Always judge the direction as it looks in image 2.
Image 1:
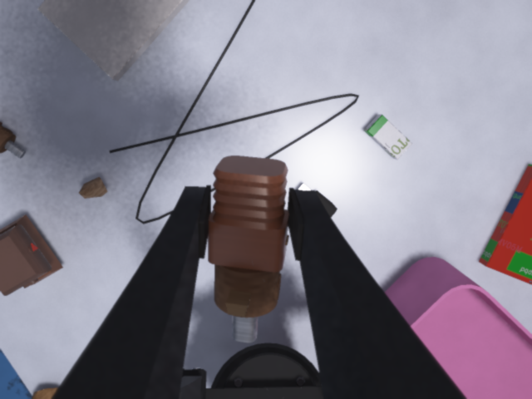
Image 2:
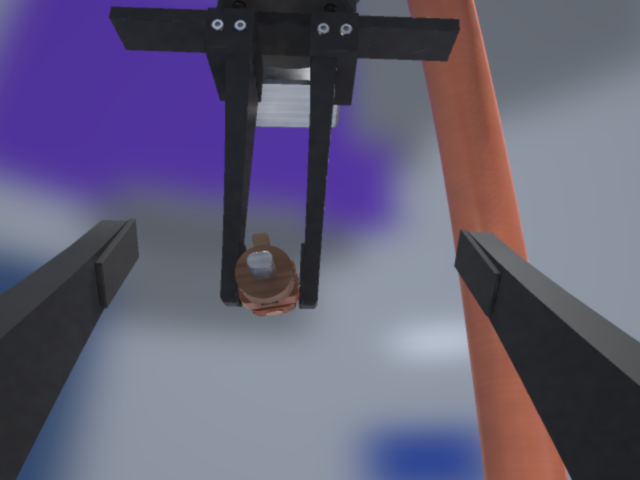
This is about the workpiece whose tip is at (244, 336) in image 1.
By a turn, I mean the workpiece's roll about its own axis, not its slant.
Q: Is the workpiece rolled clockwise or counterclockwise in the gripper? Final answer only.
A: Counterclockwise

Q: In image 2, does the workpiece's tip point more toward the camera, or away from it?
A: Toward
